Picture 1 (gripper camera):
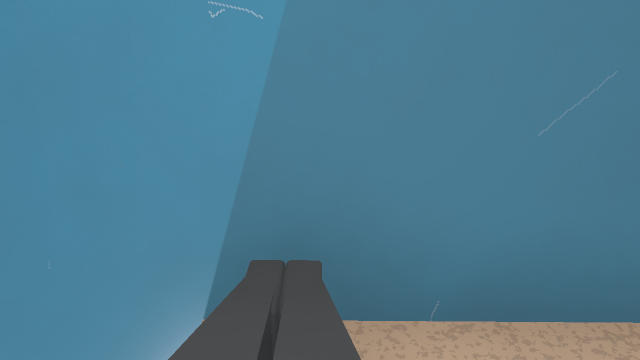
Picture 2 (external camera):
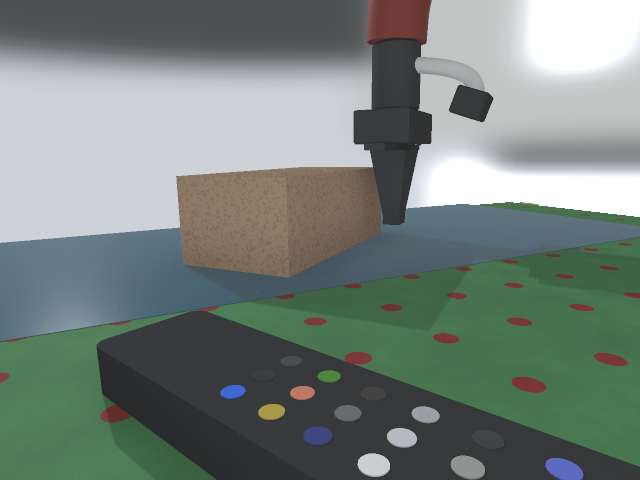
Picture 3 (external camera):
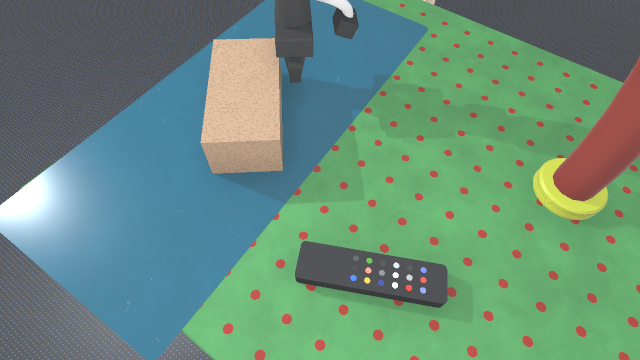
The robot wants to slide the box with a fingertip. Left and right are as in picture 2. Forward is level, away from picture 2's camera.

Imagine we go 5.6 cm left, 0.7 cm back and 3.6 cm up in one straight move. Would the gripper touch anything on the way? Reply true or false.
true
